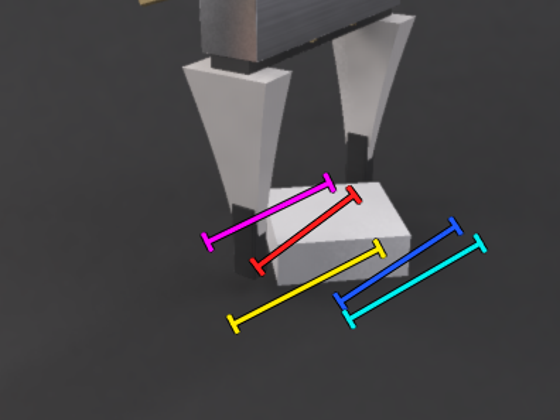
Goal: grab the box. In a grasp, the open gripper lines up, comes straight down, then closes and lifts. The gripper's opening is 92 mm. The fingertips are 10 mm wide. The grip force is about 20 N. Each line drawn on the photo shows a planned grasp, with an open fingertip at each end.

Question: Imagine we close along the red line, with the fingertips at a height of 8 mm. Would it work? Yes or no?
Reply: No
